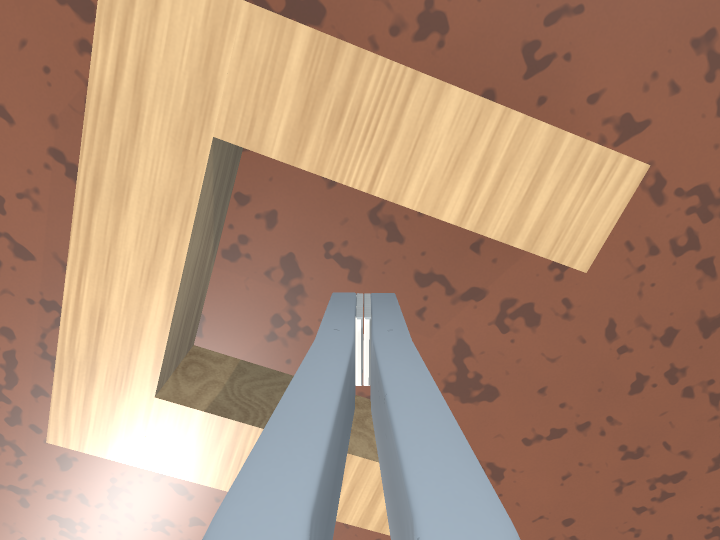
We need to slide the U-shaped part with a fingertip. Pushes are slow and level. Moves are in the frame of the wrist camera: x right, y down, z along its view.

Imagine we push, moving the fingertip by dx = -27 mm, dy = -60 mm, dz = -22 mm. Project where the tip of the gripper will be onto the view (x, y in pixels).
(249, 82)

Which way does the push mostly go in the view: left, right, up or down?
up

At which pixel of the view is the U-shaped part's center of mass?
(276, 288)

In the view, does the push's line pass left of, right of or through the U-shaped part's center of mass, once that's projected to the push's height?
Right of it

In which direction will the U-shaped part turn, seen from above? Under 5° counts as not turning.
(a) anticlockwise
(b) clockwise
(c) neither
a

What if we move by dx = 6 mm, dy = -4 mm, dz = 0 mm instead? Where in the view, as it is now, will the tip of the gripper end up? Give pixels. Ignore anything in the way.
(385, 311)

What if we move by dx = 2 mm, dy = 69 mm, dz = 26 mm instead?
(367, 510)

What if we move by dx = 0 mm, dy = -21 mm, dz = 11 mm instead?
(363, 252)

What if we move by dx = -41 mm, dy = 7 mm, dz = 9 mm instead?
(229, 344)

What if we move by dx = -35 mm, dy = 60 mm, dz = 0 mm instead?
(240, 533)
